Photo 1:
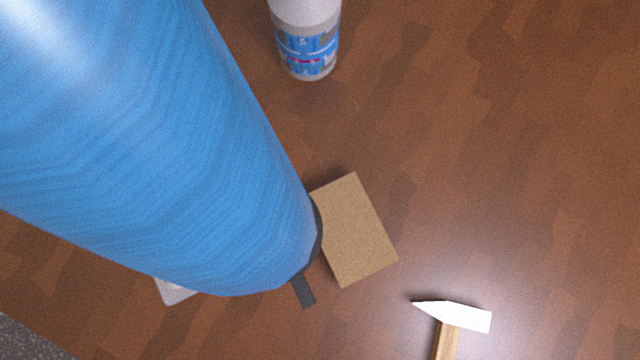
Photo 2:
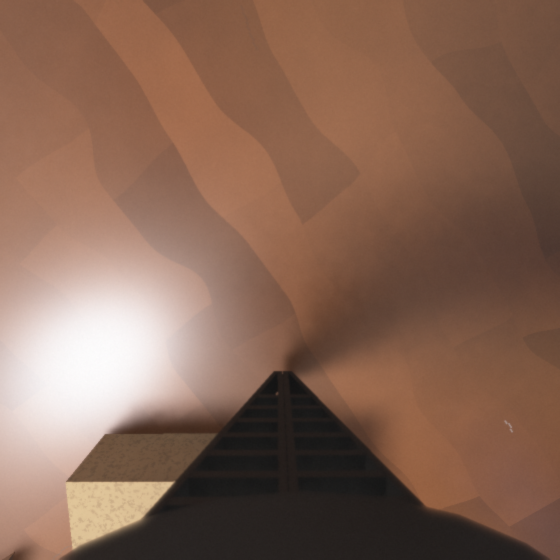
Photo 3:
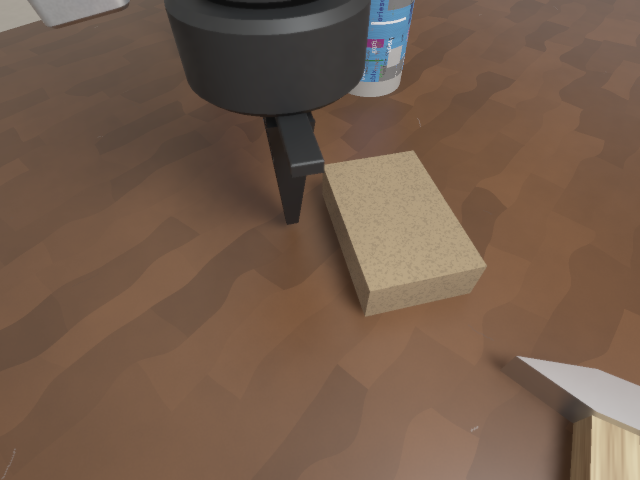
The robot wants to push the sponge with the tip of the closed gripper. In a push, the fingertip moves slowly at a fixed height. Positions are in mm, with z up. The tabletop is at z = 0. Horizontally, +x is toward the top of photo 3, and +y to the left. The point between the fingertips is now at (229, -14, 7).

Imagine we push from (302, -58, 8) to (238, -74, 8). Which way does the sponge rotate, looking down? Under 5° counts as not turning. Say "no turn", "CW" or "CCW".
no turn
